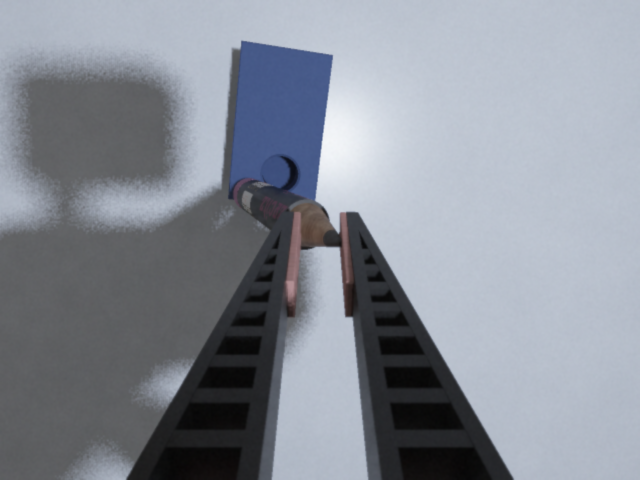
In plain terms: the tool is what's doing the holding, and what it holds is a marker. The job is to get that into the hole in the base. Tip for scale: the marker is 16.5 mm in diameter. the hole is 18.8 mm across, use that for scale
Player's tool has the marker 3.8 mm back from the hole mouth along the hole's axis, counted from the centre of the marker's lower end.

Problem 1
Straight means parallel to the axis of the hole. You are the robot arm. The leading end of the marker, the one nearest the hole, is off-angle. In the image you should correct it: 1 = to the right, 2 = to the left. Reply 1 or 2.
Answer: 1
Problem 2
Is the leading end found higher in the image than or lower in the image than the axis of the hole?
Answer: lower
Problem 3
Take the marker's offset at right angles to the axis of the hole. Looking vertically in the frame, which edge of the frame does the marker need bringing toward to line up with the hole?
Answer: The top edge
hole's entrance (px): [280, 174]
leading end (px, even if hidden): [249, 194]
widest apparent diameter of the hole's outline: 36 px
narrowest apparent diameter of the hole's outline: 36 px
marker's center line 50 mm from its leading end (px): [272, 206]
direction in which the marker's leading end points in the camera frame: [-0.34, -0.20, 0.92]
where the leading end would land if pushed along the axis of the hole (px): [249, 193]
